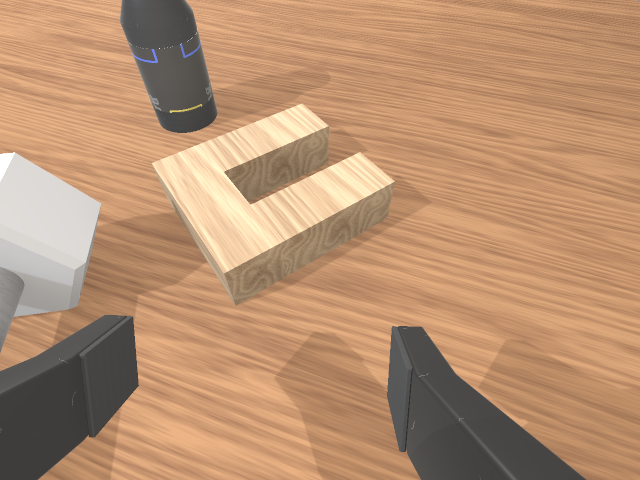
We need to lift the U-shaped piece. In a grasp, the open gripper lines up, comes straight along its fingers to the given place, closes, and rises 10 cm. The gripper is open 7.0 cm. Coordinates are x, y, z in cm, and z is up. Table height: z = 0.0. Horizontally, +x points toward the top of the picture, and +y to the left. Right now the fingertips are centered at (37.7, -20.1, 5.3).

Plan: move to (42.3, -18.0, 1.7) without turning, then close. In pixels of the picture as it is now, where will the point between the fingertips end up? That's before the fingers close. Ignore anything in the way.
(231, 282)

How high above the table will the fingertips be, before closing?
1.7 cm

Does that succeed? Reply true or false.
false

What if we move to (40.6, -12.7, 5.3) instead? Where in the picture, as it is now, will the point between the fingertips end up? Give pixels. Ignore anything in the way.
(39, 268)

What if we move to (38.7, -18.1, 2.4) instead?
(218, 357)

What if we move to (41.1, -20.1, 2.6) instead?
(278, 296)

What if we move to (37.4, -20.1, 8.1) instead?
(242, 318)

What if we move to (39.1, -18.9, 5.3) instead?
(224, 308)

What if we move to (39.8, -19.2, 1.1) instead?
(256, 345)

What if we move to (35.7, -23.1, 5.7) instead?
(376, 431)
